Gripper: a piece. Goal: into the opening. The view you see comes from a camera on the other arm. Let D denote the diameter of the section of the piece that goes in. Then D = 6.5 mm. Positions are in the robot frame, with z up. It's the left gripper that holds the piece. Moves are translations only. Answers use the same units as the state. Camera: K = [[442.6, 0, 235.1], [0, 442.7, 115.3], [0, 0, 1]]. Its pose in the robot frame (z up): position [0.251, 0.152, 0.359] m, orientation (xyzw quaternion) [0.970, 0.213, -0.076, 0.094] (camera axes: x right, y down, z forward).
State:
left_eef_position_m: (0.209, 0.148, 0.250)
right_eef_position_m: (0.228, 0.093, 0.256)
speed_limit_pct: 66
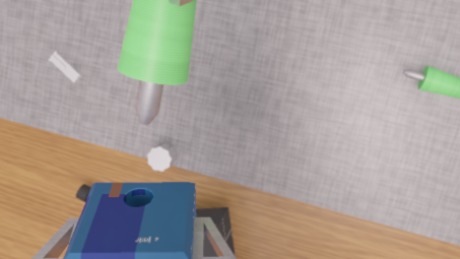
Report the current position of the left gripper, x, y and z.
(0.209, 0.148, 0.250)
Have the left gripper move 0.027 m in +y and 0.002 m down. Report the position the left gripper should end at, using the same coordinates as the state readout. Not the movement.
(0.209, 0.175, 0.248)
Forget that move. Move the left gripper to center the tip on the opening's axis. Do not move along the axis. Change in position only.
(0.006, -0.004, 0.016)
